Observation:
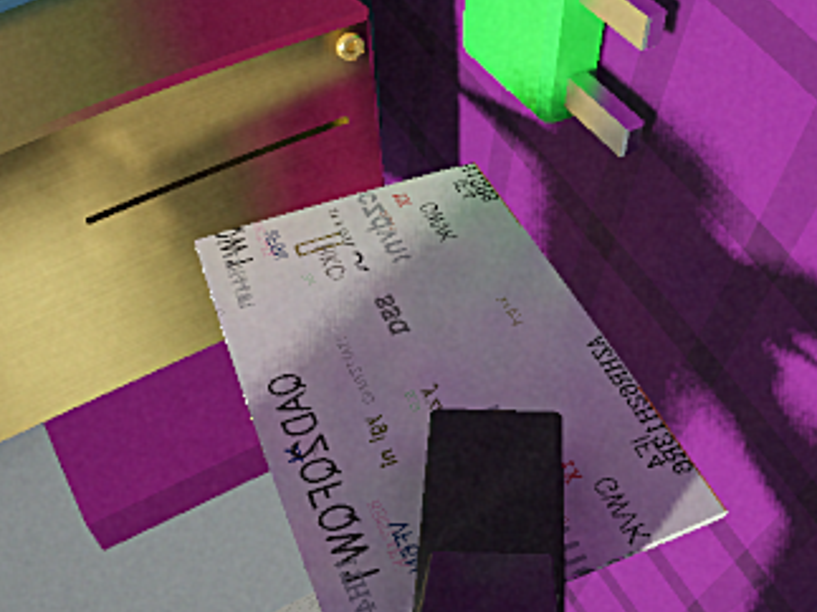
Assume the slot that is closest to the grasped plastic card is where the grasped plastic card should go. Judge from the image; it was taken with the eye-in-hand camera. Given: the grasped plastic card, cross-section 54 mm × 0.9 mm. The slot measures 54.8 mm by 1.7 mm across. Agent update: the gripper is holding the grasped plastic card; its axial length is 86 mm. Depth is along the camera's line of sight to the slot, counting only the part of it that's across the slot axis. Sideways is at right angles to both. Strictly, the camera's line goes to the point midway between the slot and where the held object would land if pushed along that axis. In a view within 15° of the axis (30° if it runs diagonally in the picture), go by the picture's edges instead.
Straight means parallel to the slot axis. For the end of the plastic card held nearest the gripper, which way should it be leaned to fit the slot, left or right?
right
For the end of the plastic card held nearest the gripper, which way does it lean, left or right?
left
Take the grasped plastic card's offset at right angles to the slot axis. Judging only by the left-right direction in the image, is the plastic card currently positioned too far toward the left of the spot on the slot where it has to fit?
No
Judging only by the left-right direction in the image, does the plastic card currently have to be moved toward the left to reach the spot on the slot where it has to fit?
Yes
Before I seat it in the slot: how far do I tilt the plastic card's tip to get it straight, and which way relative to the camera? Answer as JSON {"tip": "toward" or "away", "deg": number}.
{"tip": "toward", "deg": 4}
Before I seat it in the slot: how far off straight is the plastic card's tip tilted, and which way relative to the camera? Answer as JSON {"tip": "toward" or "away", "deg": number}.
{"tip": "away", "deg": 4}
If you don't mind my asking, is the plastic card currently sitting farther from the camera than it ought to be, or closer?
farther
